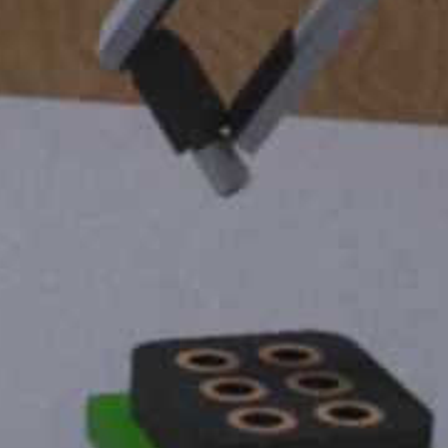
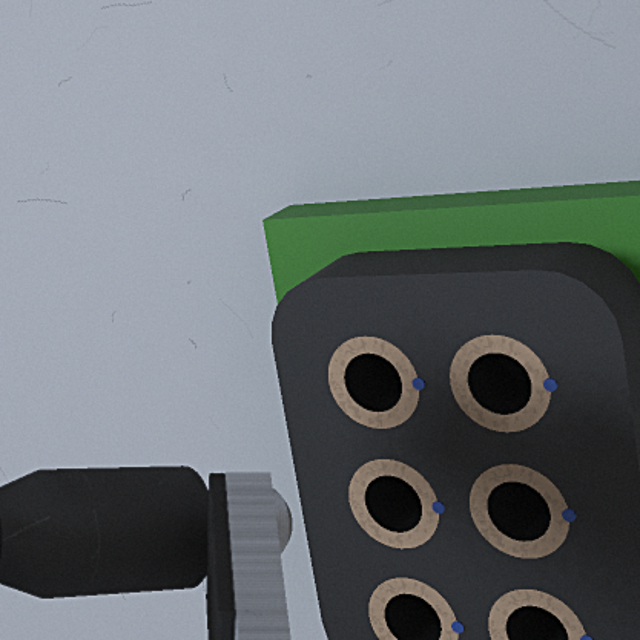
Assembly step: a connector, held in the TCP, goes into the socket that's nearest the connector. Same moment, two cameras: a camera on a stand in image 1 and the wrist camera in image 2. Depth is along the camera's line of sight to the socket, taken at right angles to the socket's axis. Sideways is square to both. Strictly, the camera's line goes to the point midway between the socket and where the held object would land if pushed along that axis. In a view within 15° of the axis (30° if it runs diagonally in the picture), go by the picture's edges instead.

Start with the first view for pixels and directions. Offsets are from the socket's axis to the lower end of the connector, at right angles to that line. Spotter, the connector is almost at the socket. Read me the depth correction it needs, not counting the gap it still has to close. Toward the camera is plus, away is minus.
-2.5 mm
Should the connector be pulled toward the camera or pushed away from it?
pushed
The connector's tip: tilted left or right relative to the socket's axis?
Right
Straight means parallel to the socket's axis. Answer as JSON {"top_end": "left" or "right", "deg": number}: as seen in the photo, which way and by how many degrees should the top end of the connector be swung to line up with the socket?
{"top_end": "right", "deg": 33}
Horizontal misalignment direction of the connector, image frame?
right
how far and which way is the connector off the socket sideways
5.2 mm right
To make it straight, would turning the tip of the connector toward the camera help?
No
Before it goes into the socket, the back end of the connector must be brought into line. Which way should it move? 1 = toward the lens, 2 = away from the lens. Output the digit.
1
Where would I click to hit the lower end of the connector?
(237,191)
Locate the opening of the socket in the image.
(208,360)
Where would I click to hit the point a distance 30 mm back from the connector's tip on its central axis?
(169,77)
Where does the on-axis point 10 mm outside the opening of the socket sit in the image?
(209,320)
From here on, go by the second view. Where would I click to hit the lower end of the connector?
(279,522)
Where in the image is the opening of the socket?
(373,382)
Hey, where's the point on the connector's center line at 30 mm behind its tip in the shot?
(69,532)
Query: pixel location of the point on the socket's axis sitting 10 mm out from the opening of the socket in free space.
(346,405)
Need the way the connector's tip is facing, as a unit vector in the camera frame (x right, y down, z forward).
[0.89, 0.06, 0.46]
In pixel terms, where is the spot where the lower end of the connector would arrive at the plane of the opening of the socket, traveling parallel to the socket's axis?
(401,407)
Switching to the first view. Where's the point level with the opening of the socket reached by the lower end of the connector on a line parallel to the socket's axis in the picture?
(230,365)
